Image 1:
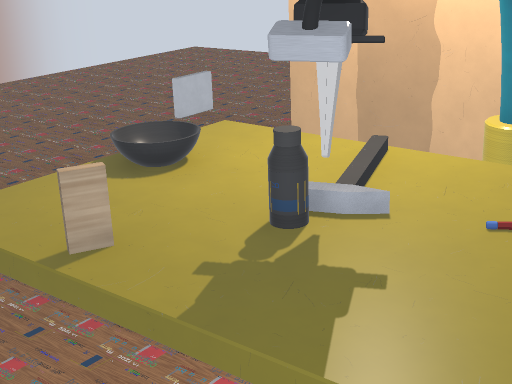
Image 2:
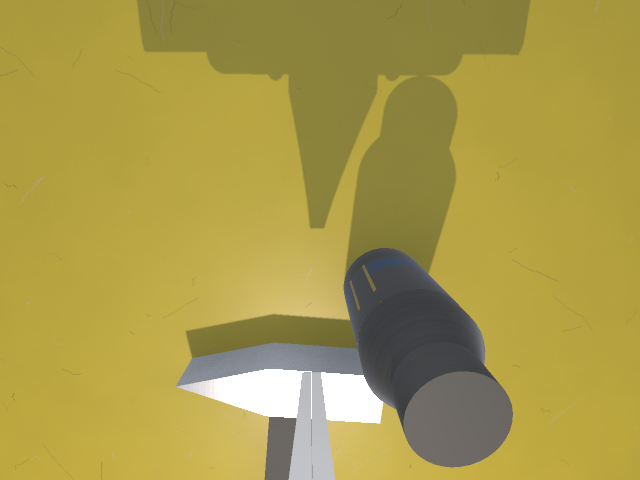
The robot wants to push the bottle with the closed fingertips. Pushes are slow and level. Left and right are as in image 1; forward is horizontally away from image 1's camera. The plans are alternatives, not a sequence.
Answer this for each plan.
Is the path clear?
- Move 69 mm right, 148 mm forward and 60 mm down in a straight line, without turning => No
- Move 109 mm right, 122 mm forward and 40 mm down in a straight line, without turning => Yes
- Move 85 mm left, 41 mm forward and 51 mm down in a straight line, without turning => No
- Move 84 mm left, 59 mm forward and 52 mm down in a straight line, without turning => No
